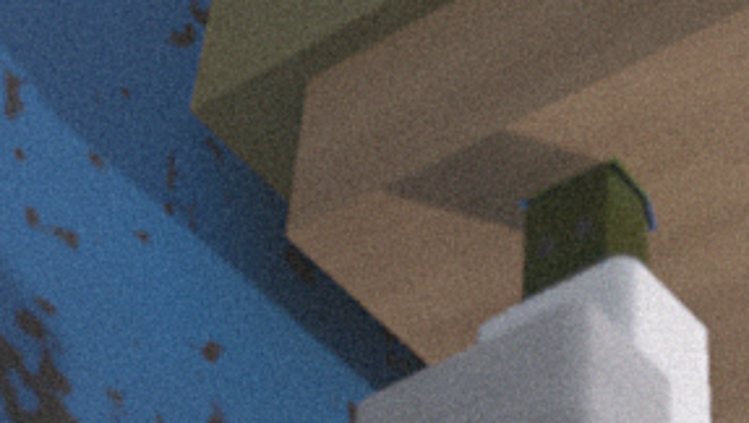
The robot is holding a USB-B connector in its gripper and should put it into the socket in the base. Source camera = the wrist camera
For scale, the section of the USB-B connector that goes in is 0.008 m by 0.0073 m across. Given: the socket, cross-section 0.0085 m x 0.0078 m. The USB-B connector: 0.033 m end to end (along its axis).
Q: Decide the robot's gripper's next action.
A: Roll the USB-B connector 3° clockwise, as seen from its tail end. Then guide it straight in.
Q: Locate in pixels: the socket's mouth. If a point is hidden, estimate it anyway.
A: [595, 211]
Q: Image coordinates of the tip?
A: [593, 212]
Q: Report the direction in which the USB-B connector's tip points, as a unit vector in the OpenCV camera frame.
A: [0.00, -0.83, 0.56]
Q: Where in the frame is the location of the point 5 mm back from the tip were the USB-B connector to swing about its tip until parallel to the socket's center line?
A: [592, 258]
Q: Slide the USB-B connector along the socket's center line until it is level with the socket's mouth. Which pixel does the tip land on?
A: [593, 211]
